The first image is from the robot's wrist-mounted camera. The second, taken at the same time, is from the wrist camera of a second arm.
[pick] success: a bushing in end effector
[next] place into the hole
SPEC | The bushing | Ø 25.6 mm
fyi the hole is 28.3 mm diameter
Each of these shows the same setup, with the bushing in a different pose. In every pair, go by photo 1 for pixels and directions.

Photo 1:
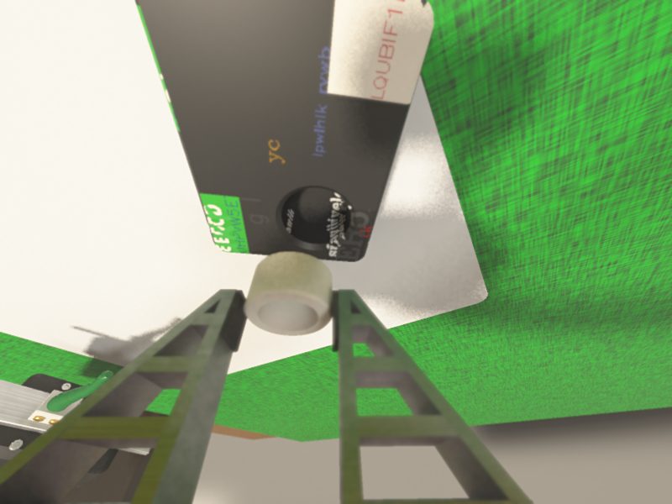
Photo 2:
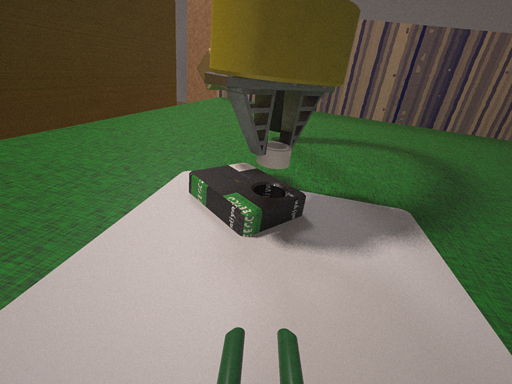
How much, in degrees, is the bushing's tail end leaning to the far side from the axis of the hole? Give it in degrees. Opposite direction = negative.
0
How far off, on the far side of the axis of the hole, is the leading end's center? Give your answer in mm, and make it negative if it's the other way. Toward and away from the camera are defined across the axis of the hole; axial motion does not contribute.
4.7
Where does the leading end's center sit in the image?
[294, 278]
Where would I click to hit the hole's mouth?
[316, 221]
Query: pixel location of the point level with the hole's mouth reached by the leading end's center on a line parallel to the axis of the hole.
[301, 229]

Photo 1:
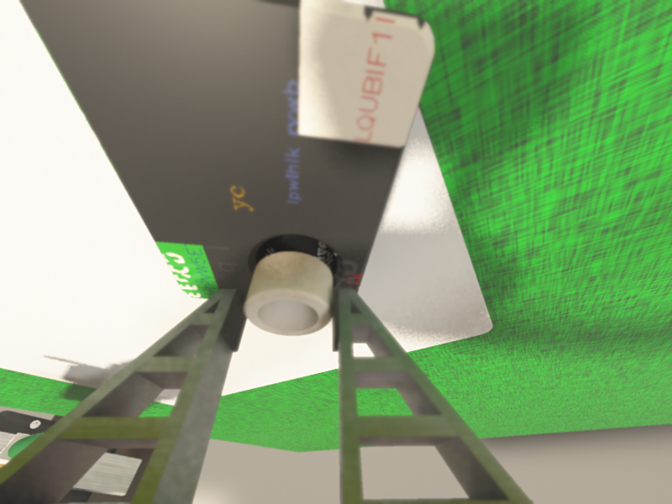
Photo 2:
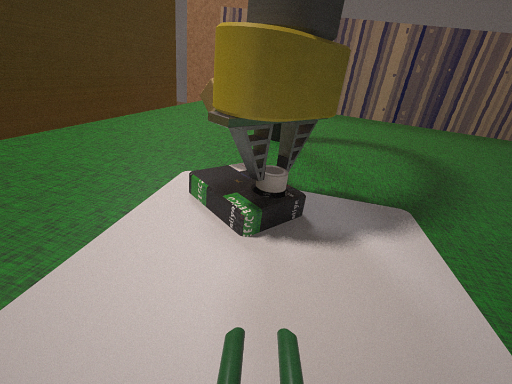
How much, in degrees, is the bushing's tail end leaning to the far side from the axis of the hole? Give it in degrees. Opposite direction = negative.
0
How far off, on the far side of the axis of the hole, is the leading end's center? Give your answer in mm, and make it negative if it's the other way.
0.8
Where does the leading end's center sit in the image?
[294, 279]
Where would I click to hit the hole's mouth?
[296, 269]
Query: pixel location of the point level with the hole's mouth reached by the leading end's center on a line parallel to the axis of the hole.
[295, 270]
